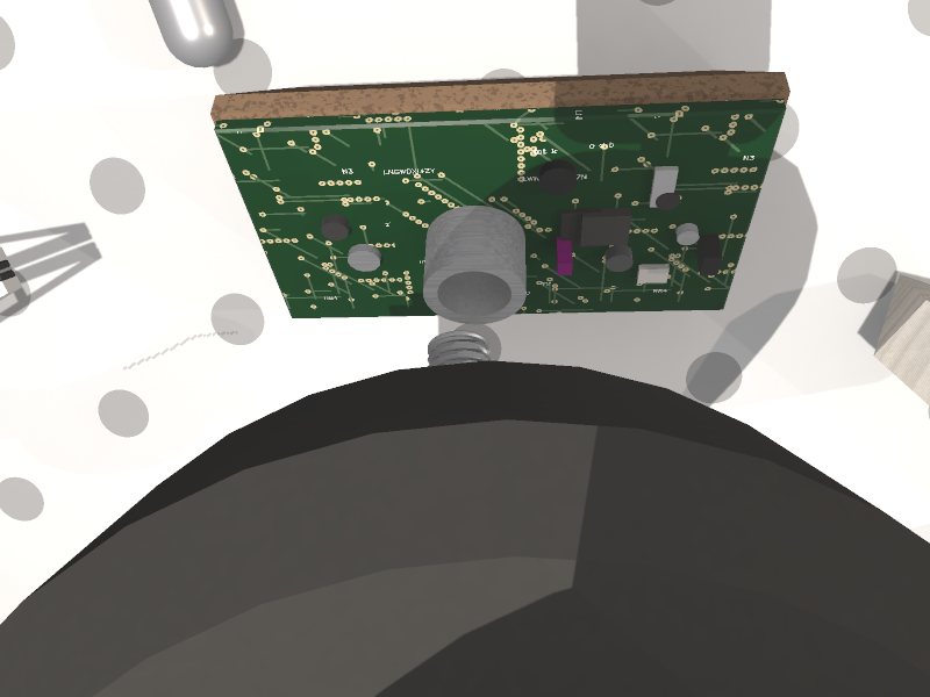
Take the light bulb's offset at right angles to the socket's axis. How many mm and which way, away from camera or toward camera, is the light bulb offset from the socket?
15.2 mm away from the camera.

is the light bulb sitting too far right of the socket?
no

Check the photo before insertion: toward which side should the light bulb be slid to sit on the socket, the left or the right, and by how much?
The right, 3.2 mm

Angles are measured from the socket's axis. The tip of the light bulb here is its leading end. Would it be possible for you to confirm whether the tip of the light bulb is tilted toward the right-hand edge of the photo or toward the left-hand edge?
It is tilted toward the left-hand edge.

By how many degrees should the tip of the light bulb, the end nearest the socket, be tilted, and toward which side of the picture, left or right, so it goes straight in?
5° to the right

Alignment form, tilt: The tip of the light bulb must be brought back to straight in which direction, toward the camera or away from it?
The tip must be brought back 6° away from the camera.
